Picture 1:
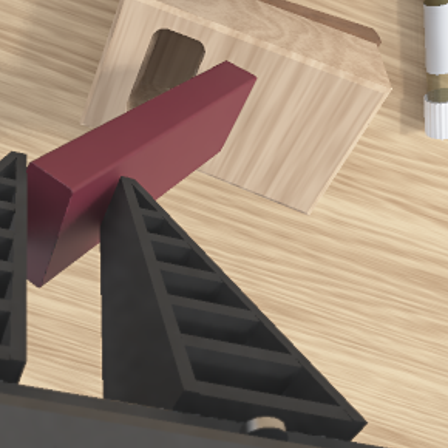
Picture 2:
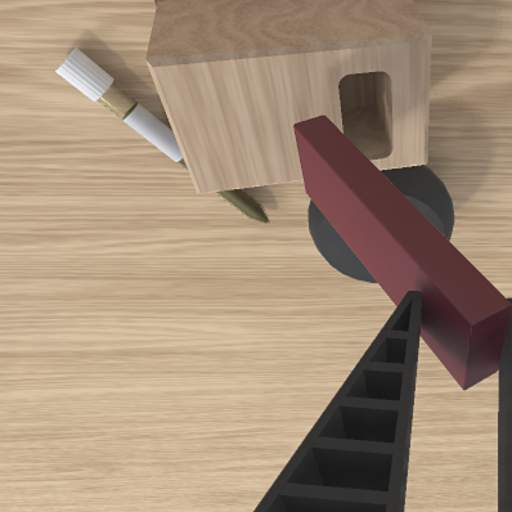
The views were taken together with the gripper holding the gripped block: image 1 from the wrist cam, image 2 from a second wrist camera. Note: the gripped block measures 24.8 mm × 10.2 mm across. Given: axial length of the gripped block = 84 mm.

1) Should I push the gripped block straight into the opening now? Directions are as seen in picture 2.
Not yet. Swing the gripped block's back end 20 degrees to the left, pivoting on its tip. Move the gripped block 1.83 cm to the right. Then guide it straight in.
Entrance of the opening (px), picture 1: (163, 82)
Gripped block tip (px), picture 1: (222, 107)
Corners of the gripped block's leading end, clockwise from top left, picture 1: (225, 59), (258, 76), (220, 152), (190, 135)
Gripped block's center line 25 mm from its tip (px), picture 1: (181, 133)
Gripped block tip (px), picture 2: (315, 156)
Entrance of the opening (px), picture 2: (367, 119)
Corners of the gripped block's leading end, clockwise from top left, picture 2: (292, 124), (325, 113), (335, 183), (306, 194)
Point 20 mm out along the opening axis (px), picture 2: (379, 156)
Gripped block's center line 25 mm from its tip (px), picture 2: (354, 200)
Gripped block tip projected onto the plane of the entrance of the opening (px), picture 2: (311, 136)
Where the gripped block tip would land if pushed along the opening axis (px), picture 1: (225, 93)
